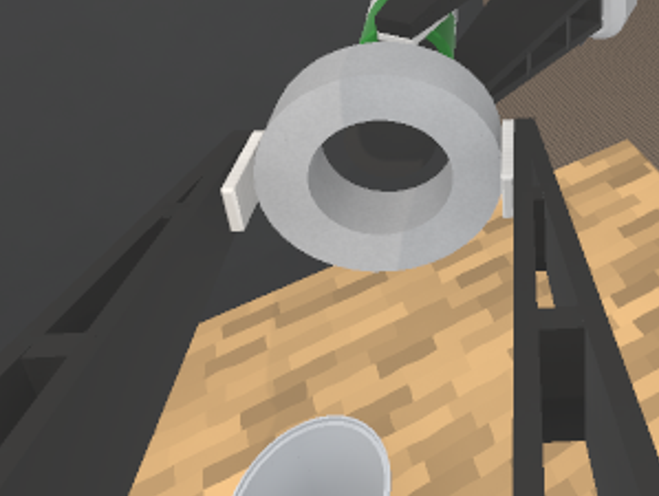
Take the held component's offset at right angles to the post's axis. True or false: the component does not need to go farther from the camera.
False
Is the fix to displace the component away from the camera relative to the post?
Yes
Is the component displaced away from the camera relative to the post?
No
